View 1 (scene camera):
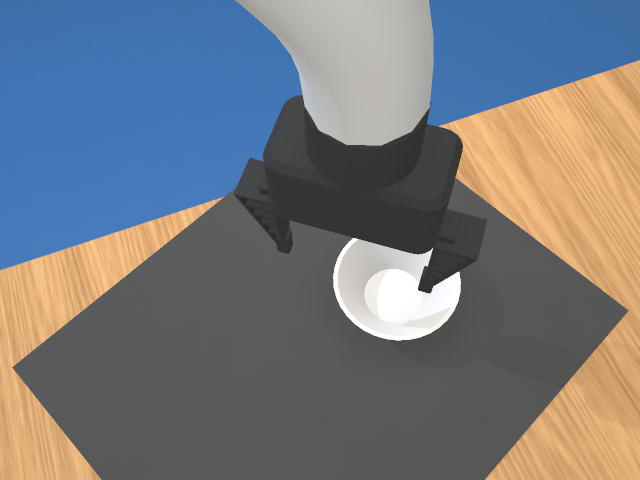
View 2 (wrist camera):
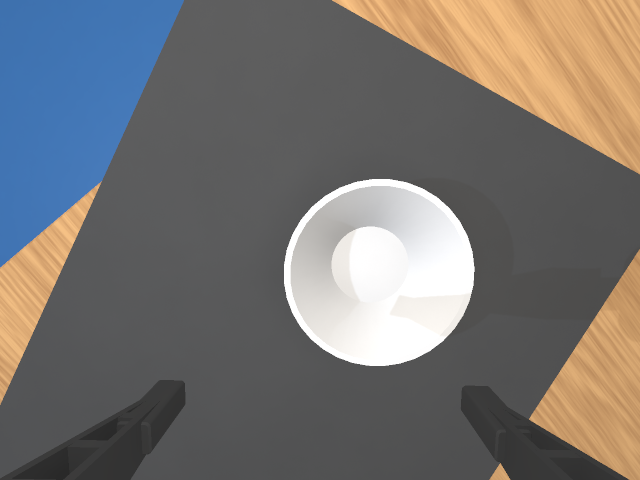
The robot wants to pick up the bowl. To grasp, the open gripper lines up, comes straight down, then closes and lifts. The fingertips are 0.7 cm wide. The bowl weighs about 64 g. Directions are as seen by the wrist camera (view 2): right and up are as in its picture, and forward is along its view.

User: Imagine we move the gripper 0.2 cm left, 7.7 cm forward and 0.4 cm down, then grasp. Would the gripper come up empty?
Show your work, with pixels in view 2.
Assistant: Open fingertips: (238, 334) and (397, 337)
Their height above the table: 2.3 cm
Way in: a finger hits the bowl at (418, 352).
Answer: Yes.

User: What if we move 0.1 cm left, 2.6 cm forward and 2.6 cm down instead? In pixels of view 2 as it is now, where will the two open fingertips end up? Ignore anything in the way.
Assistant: (209, 422) and (429, 426)

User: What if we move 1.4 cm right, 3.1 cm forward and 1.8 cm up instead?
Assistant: (247, 318) and (459, 321)

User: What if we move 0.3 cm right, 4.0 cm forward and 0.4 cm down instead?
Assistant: (229, 358) and (427, 362)

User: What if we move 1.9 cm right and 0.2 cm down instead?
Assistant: (239, 399) and (515, 404)

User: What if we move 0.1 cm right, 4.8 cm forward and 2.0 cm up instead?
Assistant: (229, 304) and (417, 307)

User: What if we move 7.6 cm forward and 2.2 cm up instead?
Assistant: (242, 291) and (401, 293)

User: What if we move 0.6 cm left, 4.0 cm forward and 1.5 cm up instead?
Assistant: (211, 318) and (409, 321)

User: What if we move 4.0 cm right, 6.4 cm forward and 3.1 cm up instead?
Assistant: (309, 279) and (480, 281)
